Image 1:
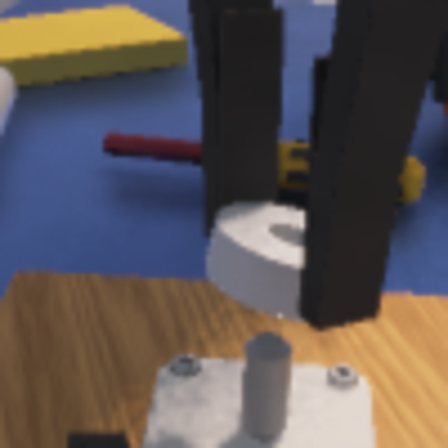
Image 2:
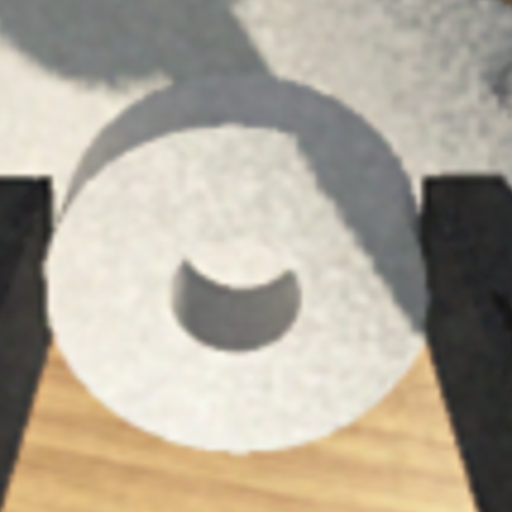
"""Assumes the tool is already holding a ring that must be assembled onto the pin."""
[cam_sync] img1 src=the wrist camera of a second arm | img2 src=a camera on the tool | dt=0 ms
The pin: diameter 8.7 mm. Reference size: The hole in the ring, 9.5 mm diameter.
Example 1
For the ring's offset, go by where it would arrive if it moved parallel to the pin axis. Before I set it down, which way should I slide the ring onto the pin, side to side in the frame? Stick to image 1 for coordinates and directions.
Left
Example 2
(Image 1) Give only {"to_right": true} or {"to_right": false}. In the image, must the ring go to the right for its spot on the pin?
{"to_right": false}
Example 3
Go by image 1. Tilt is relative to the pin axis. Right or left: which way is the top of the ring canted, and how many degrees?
Right, 11 degrees
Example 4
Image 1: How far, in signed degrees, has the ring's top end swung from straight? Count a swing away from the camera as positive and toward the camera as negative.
+4°
